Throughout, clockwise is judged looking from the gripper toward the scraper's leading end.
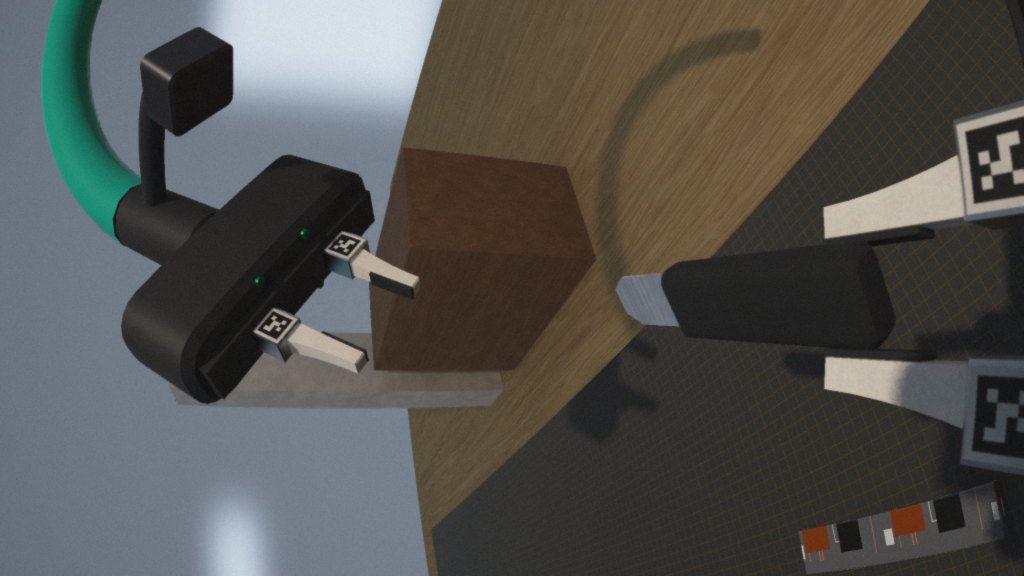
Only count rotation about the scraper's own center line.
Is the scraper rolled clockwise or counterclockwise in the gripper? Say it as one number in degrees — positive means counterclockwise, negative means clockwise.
31

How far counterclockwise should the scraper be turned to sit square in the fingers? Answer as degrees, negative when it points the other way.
-31
